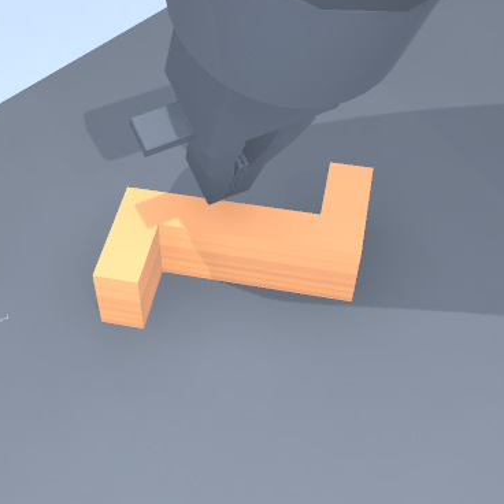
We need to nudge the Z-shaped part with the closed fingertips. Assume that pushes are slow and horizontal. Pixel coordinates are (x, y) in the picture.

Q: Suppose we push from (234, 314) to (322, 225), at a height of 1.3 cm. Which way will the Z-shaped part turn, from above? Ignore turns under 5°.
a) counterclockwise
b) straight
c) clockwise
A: a
